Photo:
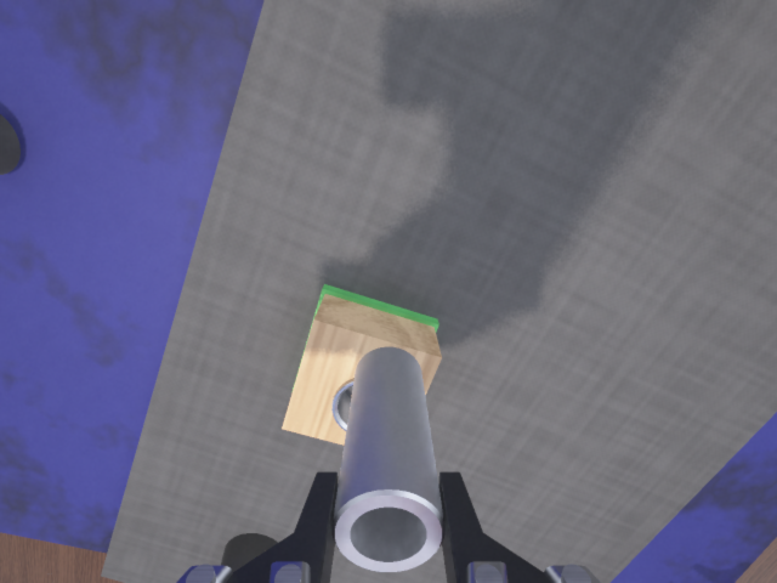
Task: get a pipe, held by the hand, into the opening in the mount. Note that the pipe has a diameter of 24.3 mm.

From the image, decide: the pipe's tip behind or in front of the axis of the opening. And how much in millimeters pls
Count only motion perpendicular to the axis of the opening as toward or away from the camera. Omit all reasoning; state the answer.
in front, 29.1 mm
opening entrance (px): (366, 410)
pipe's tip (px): (388, 376)
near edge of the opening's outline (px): (367, 384)
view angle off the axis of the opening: 37.7 degrees
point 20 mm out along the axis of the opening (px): (364, 443)
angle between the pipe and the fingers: 0.0 degrees
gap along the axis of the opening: 18.1 mm
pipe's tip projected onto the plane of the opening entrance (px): (388, 351)
